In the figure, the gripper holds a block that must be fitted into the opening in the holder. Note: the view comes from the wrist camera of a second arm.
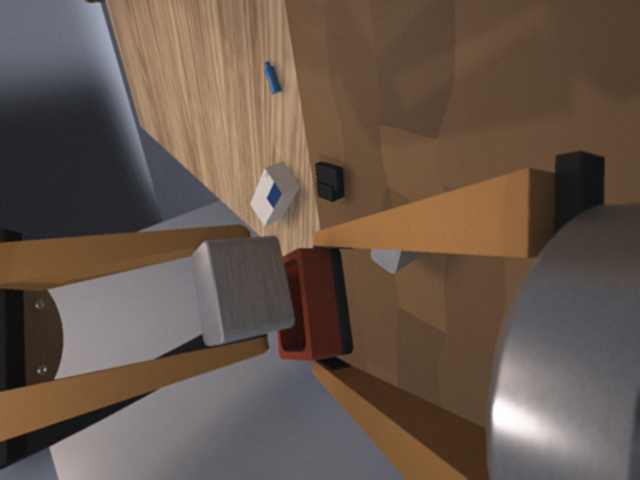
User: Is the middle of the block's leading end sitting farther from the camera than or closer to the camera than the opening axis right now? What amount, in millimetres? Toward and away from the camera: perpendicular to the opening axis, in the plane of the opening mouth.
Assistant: 6.0 mm closer
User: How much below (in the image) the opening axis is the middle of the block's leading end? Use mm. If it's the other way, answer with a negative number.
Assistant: -11.3
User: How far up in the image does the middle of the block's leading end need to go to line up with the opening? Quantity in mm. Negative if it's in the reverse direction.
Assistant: -11.3
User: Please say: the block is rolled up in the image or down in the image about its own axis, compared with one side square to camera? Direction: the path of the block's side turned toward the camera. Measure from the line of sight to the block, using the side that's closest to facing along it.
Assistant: Up
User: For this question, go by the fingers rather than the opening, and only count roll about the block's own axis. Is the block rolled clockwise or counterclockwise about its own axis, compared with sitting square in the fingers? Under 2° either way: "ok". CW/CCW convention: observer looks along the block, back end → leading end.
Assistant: ok
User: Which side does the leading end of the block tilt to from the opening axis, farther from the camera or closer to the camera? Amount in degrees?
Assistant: 4° farther
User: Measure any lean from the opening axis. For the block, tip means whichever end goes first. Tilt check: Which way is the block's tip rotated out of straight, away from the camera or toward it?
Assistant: The tip is rotated 4° away from the camera.
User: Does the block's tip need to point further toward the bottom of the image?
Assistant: Yes
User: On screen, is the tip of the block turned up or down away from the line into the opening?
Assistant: up
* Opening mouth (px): (288, 306)
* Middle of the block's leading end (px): (274, 283)
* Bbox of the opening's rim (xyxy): [273, 256, 307, 352]
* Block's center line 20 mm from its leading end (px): (234, 290)
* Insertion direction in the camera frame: [0.87, 0.01, 0.49]
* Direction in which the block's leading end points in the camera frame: [0.82, -0.08, 0.56]
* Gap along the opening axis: 9.8 mm
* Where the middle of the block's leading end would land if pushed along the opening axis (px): (292, 282)
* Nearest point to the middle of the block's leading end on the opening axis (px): (270, 307)
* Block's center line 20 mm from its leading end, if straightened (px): (233, 286)
